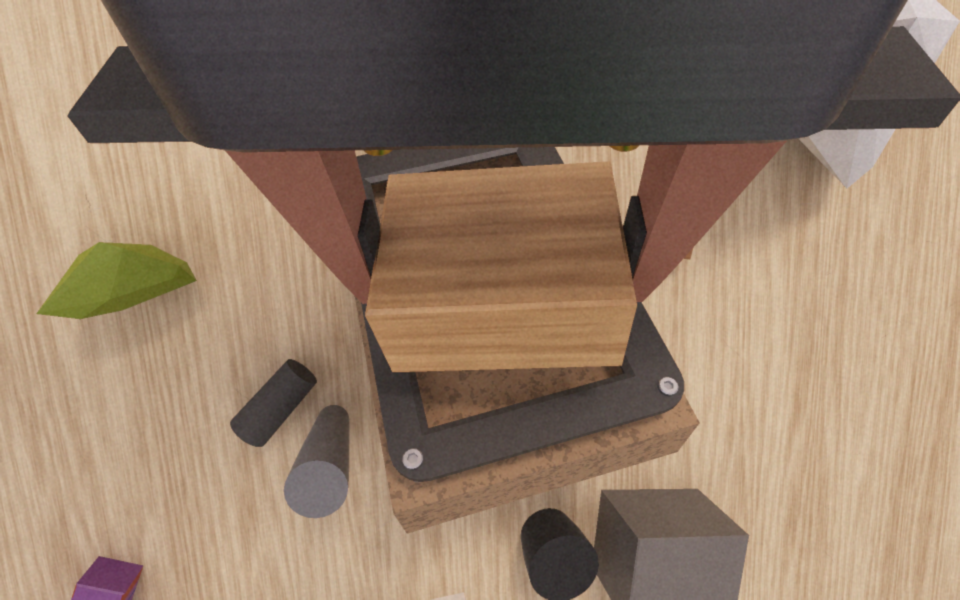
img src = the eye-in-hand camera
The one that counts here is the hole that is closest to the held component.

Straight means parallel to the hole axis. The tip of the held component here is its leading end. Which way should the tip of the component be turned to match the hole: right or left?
Left
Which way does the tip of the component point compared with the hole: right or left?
Right
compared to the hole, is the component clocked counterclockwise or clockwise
clockwise
